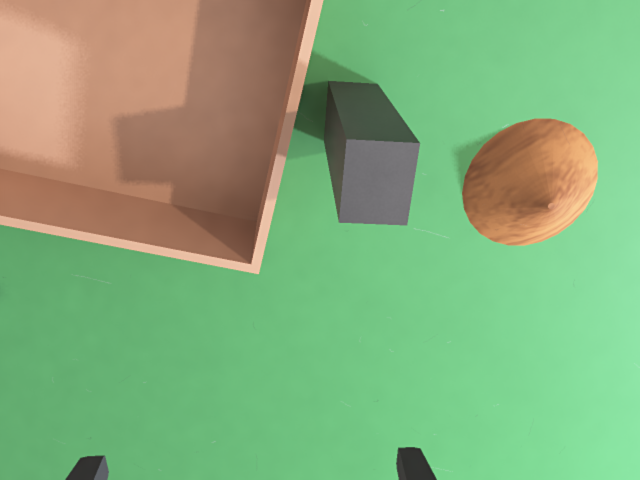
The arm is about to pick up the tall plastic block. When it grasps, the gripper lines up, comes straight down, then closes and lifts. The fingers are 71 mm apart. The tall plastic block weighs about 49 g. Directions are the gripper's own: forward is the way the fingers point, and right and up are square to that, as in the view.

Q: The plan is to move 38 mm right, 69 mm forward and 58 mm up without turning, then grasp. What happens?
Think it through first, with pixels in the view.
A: Open fingertips: (266, 146) and (491, 146)
Their height above the table: 83 mm
Way in: clear.
The fingers overlap it by 6 mm from their tips.
Width at the pads: 22 mm
Once gripped, the pads press on it head-on.
Weight: about 49 g
Center of mass: (361, 141), 11 mm horizontally from the middle of where it's gripped
The pads can hold that.
Answer: It's held firmly, and lifts cleanly.

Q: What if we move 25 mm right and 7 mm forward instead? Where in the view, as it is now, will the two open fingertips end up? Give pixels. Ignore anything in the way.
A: (213, 439) and (486, 432)

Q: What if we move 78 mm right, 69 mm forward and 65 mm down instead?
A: (372, 431) and (538, 427)

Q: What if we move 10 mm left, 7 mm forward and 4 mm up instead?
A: (71, 429) and (353, 422)

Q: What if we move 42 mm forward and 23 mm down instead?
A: (156, 407) and (369, 402)
